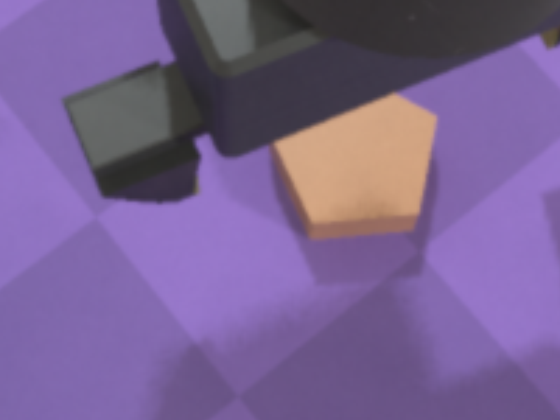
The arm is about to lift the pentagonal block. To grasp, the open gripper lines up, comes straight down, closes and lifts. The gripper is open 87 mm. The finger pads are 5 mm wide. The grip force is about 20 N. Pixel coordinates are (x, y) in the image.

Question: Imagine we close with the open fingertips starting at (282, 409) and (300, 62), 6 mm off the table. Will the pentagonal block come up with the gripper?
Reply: No.
